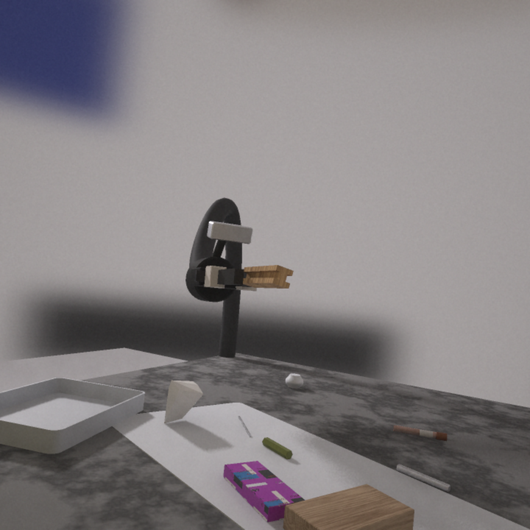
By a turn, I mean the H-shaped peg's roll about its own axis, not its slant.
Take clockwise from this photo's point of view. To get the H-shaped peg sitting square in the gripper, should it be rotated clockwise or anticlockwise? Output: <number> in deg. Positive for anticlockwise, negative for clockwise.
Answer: +12.1
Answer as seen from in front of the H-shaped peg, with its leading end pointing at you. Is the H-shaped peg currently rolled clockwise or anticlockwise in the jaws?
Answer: clockwise
